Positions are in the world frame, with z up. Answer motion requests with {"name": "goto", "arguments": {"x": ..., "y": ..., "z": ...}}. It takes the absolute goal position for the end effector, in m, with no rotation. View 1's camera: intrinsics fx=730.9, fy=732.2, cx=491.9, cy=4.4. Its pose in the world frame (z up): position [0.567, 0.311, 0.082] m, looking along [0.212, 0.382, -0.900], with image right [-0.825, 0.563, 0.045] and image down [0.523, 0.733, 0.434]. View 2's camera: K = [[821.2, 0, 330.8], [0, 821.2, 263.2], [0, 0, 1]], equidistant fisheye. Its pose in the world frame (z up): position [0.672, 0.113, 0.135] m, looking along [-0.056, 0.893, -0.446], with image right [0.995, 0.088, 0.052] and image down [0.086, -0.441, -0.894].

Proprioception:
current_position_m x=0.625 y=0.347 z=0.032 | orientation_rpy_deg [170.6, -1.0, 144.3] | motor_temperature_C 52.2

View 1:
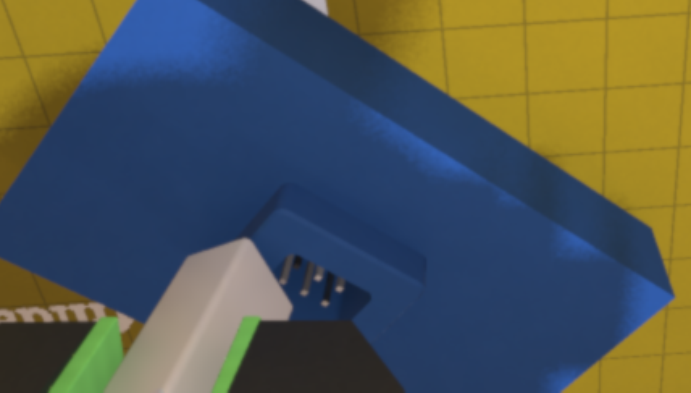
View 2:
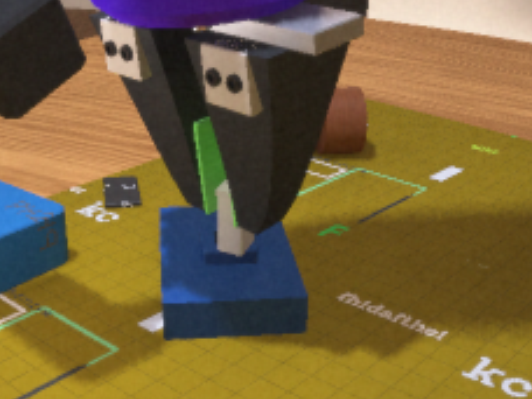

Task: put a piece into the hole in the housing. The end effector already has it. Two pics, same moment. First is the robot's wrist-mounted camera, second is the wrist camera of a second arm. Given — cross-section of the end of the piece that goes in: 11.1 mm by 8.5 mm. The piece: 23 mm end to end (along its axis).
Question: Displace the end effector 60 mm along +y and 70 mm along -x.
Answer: {"name": "goto", "arguments": {"x": 0.555, "y": 0.407, "z": 0.032}}
